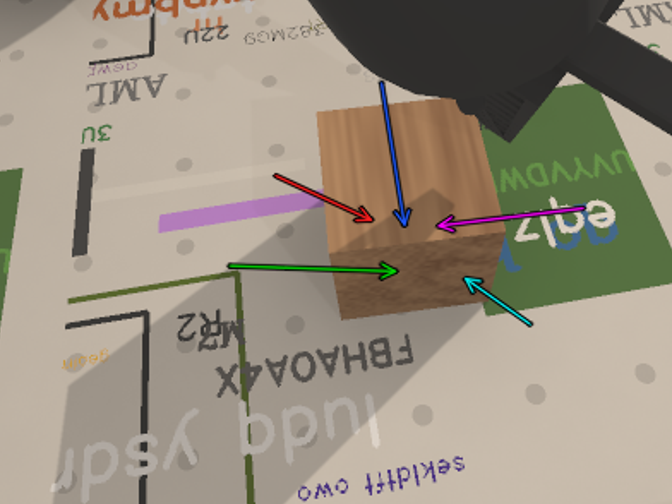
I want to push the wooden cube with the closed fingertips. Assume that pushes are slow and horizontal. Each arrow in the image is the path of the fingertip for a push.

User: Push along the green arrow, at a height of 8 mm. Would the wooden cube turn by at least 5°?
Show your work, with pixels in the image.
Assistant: The push goes from [229, 265] to [395, 271].
In the image, it goes mostly right.
The center of mass is at [404, 209]. Projected to the push's height, it's at [404, 234].
The push's line passes below the center of mass.
Pushing right, below the center of mass, turns it counterclockwise.
Answer: Yes.
